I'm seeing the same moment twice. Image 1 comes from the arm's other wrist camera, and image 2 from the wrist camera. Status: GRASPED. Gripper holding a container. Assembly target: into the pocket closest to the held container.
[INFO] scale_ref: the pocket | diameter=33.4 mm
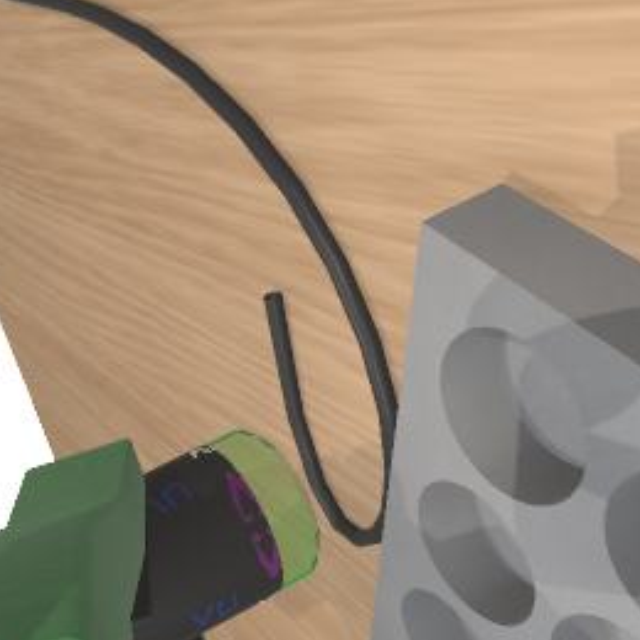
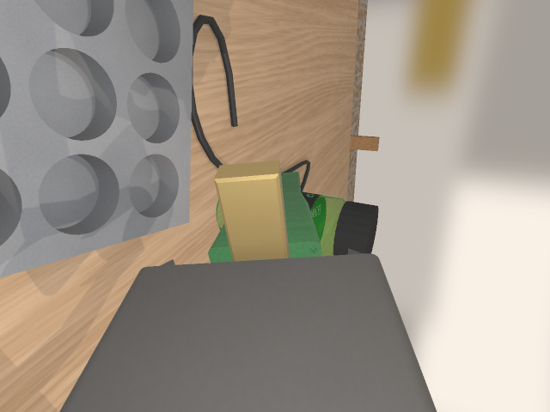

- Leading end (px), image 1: (279, 498)
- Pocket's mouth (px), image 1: (507, 418)
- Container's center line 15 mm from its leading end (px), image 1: (199, 539)
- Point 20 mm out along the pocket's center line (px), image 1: (410, 470)
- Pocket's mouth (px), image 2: (156, 186)
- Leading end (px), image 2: (229, 207)
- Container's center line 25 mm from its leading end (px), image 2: (276, 217)
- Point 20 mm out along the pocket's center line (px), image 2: (186, 191)
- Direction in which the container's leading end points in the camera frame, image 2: [-0.90, -0.17, 0.40]
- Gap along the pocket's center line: 43.5 mm
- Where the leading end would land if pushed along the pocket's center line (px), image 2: (161, 195)
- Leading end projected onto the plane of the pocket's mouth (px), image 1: (497, 384)

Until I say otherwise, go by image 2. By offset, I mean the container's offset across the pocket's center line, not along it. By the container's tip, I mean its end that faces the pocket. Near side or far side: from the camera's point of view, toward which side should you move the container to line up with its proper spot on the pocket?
Near side

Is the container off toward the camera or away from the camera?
away from the camera

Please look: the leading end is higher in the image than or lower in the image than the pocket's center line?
Lower

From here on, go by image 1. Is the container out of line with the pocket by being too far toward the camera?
Yes

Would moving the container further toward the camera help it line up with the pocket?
No
